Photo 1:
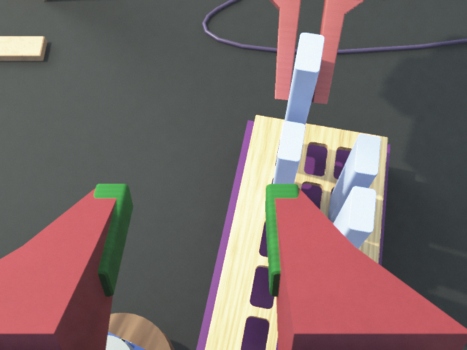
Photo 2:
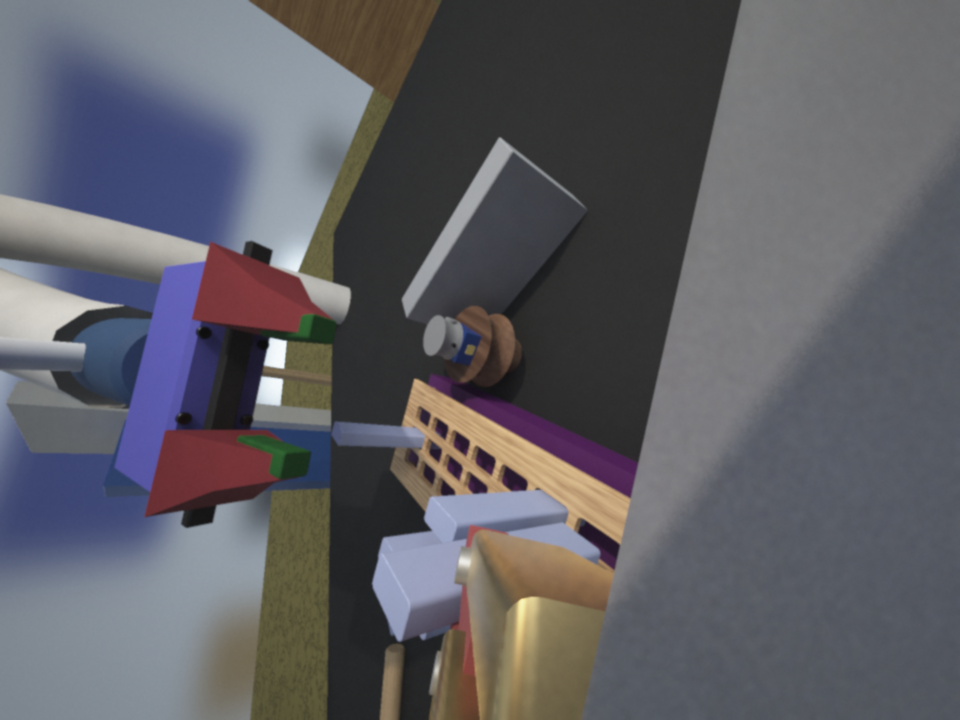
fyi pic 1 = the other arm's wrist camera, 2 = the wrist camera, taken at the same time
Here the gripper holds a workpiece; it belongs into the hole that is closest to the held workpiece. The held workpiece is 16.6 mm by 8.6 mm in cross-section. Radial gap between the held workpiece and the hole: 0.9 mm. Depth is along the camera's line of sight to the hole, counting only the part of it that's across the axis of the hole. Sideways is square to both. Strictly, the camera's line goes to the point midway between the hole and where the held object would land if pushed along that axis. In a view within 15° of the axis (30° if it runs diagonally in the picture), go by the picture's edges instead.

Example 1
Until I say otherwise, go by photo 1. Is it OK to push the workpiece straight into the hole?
Yes. It's lined up and straight, so slide it straight in.
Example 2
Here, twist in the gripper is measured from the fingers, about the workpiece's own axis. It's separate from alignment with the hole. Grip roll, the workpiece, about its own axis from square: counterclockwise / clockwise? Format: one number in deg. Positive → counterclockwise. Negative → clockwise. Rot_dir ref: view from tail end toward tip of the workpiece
-5
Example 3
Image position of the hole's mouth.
[287, 153]
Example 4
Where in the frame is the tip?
[289, 144]
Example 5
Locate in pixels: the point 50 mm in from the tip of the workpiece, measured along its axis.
[303, 79]
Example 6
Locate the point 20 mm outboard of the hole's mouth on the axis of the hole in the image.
[291, 132]
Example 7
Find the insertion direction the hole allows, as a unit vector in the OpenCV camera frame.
[0.00, 0.43, 0.91]
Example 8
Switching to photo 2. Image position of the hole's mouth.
[595, 543]
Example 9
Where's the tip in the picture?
[576, 547]
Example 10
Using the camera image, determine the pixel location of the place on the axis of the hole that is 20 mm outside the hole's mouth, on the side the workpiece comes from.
[558, 552]
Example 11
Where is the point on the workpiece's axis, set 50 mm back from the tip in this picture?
[451, 578]
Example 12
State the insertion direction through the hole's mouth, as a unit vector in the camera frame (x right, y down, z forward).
[0.77, 0.18, 0.61]
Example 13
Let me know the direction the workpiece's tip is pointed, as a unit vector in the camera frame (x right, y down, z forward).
[0.77, 0.17, 0.61]
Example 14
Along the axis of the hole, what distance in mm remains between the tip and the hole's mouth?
10 mm
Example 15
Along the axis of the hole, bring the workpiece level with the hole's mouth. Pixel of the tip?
[594, 542]
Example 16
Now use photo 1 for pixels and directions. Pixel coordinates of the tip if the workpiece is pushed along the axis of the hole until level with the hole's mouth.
[287, 154]
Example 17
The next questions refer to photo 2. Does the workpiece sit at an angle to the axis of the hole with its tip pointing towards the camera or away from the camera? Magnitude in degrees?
0°
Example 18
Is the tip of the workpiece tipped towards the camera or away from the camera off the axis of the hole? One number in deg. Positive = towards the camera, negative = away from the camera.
0
